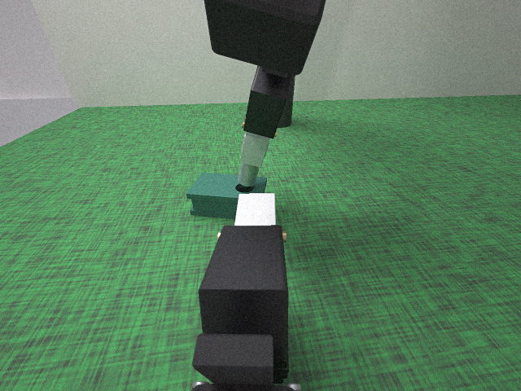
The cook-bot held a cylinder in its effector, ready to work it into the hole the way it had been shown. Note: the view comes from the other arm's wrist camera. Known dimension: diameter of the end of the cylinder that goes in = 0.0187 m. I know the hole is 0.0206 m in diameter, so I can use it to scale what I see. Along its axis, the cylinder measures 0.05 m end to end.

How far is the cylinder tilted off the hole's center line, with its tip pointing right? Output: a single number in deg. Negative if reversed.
-13
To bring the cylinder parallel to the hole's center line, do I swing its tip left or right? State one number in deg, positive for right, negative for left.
13
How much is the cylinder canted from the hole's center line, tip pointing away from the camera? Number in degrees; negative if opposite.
2
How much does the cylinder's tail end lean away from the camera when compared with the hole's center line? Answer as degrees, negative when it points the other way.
-2
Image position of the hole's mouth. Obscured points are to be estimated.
(244, 187)
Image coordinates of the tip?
(246, 181)
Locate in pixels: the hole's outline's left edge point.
(235, 187)
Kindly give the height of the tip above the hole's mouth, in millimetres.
7.5
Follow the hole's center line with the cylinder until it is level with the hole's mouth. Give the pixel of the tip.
(246, 187)
